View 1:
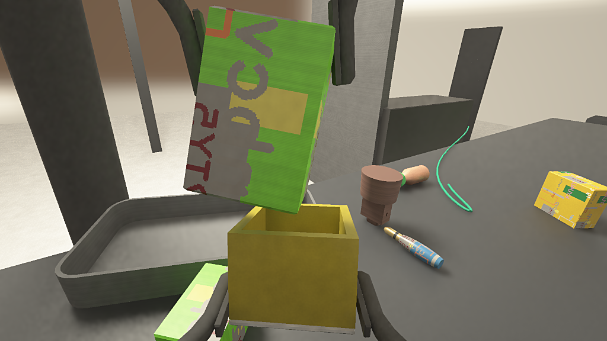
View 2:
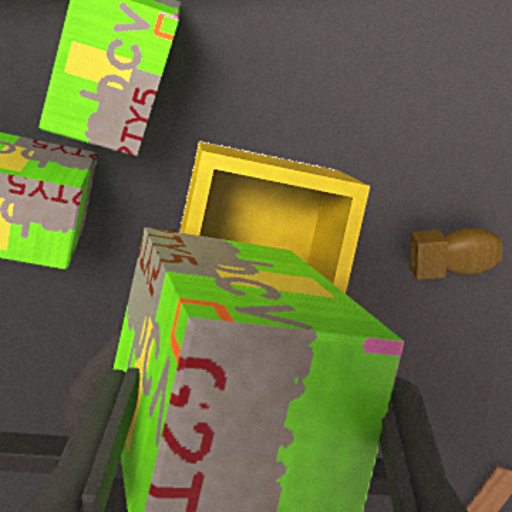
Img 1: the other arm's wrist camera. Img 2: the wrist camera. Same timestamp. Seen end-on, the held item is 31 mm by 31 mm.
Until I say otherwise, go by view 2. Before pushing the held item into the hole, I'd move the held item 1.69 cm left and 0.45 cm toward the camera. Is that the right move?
Not yet. That move goes the wrong way. Swing the held item's back end 9° left and 5° toward the camera, pivoting on its tip. Move the held item 1.69 cm right and 0.45 cm toward the camera. Then slide it straight in.
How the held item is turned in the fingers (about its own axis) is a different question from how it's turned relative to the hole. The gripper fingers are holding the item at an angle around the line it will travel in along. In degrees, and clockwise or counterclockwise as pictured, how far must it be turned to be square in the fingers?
13 degrees, counterclockwise
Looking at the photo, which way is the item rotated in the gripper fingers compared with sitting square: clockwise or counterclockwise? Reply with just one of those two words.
clockwise
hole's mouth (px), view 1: (298, 216)
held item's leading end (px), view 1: (255, 191)
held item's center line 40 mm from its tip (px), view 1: (278, 64)
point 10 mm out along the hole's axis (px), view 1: (298, 189)
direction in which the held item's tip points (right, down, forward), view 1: [-0.20, 0.97, 0.12]
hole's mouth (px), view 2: (269, 253)
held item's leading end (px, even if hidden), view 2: (203, 311)
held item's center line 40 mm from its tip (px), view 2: (262, 417)
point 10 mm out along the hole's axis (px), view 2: (275, 265)
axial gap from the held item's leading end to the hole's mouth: 1.12 cm
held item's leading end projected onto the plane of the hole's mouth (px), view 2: (201, 294)
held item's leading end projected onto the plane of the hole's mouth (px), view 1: (255, 225)
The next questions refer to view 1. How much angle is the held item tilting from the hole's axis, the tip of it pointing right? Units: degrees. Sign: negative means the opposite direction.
-10
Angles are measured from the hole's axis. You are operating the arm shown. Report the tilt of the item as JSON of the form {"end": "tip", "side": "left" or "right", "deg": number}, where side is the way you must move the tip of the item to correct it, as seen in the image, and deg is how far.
{"end": "tip", "side": "right", "deg": 10}
